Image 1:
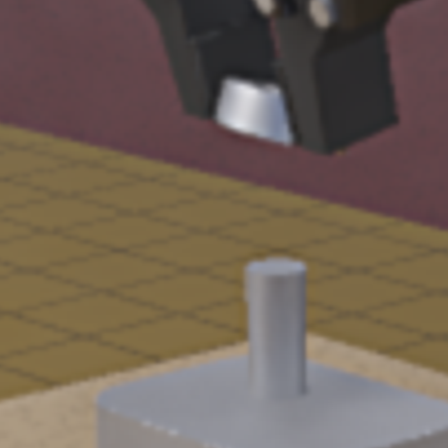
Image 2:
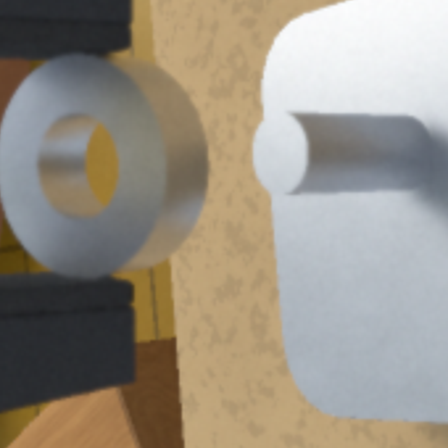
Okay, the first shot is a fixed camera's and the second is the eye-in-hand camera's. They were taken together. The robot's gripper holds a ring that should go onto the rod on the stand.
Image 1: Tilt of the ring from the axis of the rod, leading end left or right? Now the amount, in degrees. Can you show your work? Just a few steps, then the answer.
Leading end at (281, 136)
10 mm back along its center line: (296, 77)
If it were straight, that would be at (280, 76)
The difference has a component of 15.4 px right
At about 6.17 px/mm, that's 15.4 / 6.17 = 2.5 mm
Its back end leans asin(2.5 / 10) = 14° that way, so its leading end points left
Final answer: Left, 14 degrees
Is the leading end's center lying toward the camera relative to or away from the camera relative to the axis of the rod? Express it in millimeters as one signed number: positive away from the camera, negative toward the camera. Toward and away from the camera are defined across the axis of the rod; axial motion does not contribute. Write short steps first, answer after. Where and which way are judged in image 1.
Image 1: leading end at (281, 136), rod at (276, 267)
Image 2: leading end at (124, 163), rod at (279, 153)
Let g be the gap along the axis, d the offset away from image 1's camera, and s the offset to the right in image 1
s ≈ 1.1 mm
In image 1 it looks 21.2 mm out along the axis: 0.97 g + 0.25 d = 21.2
In image 2 it looks 1.0 mm across the axis (down is positive): -0.83 d + 0.55 s = 1.0
Solving: g = 22.0 mm, d = -0.5 mm
Final answer: -0.5
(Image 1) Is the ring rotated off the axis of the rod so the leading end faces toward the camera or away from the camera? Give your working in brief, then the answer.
If it were straight, the ring would be seen about 78° from end-on
It's seen about 85° from end-on
Its back end leans 85 - 78 = 7° away from the camera, so its leading end points toward the camera
Final answer: Toward
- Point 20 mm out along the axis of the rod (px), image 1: (274, 148)
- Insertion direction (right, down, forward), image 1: [0.00, 0.97, 0.23]
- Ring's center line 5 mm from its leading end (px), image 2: (91, 165)
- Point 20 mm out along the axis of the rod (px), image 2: (136, 154)
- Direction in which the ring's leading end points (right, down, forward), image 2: [0.53, -0.02, 0.85]
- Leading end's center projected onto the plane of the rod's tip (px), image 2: (283, 161)
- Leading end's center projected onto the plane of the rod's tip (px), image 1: (282, 267)
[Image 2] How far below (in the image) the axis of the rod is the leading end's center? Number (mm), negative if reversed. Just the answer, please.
1.0
